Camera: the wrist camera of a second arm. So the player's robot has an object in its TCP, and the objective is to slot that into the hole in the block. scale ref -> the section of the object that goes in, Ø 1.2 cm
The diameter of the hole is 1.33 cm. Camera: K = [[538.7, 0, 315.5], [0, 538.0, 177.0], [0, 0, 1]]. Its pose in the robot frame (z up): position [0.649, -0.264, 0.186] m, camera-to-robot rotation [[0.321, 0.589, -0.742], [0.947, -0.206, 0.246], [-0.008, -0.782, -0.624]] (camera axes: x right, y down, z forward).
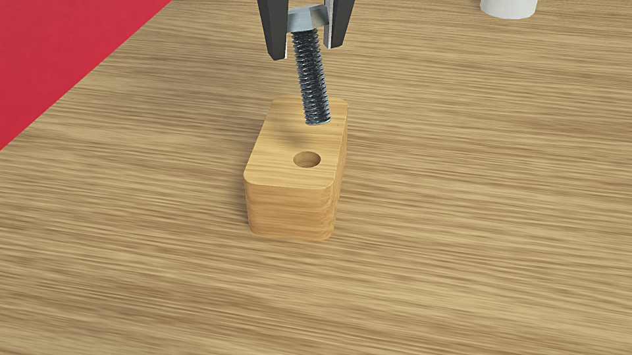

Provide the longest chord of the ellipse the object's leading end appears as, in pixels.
26

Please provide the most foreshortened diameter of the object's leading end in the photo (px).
7

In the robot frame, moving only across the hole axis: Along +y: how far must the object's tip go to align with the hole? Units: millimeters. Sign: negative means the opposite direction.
-3.4

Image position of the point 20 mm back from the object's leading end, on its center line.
[311, 76]

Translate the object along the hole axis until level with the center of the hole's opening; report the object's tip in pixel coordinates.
[318, 166]

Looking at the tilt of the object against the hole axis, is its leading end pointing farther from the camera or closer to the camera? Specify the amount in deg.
17.2 degrees closer

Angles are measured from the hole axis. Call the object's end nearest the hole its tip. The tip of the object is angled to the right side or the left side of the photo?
It is angled to the right side.

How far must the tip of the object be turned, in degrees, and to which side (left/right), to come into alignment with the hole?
8.2 degrees, left

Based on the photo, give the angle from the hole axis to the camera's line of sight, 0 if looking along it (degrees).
53.4

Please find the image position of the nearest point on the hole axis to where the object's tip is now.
[306, 114]

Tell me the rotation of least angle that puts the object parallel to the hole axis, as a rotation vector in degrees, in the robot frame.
[-3, 19, 0]

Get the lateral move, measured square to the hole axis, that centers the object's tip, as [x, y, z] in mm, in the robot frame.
[-7.3, -3.4, 0.0]

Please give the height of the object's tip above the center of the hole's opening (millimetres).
24.9

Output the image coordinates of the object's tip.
[318, 121]

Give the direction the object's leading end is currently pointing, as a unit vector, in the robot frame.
[0.32, 0.04, -0.95]

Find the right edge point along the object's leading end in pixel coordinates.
[331, 119]

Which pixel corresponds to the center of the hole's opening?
[307, 159]

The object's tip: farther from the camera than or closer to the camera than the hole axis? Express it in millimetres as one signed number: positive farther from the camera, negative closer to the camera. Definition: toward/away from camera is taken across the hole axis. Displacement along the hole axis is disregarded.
-5.9

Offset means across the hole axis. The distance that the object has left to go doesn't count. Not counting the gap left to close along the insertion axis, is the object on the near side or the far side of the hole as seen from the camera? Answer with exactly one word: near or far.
near

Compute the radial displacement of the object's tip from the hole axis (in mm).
8.1
